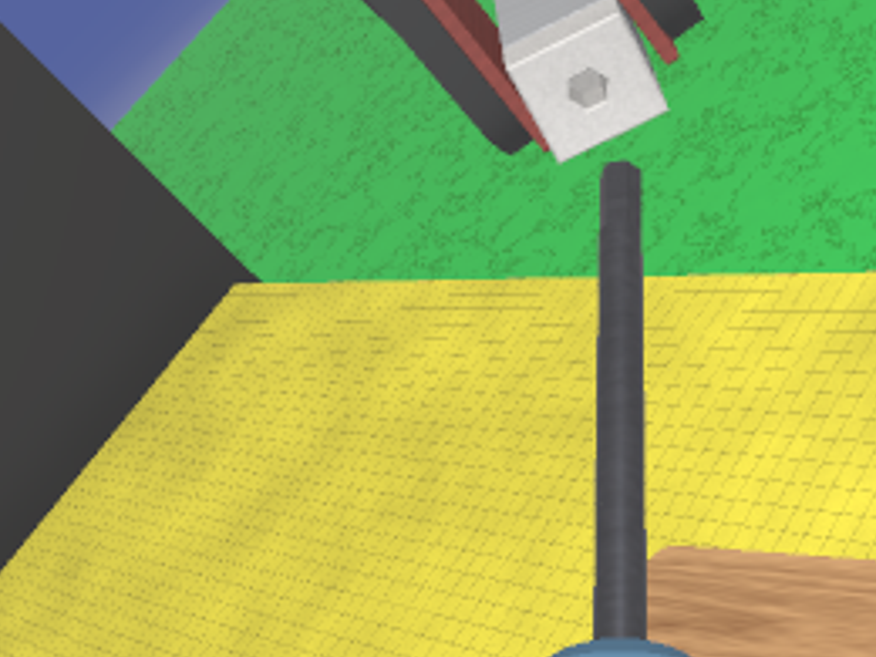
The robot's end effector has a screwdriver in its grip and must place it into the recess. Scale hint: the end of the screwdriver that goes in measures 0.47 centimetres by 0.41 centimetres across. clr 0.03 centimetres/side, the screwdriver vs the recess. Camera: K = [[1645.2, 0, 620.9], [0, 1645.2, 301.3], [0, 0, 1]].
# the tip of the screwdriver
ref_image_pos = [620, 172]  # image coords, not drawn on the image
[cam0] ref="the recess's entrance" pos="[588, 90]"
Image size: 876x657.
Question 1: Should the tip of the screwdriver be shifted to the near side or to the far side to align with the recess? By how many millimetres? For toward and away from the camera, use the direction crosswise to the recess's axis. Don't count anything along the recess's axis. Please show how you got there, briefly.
Tip at [620, 172], recess at [588, 90]
Gap along the axis ≈ 26.9 mm
Pushed straight in, it lands at [594, 82]
Its miss has a component of 5.9 px to the near side
Scale that way ≈ 7.45 px/mm
Offset = 5.9 / 7.45 = 0.8 mm
So: Far side, 0.8 mm
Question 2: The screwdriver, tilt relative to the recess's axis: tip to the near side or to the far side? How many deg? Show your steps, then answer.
If it were straight, the screwdriver would be seen about 26° from end-on
It's seen about 43° from end-on
Its tail end leans 43 - 26 = 17° to the far side, so its tip points to the near side
So: Near side, 17°
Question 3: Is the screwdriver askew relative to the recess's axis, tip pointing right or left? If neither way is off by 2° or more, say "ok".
Right
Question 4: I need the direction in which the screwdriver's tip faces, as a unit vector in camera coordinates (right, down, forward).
[0.00, -0.73, 0.68]
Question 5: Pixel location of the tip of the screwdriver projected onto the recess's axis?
[613, 181]
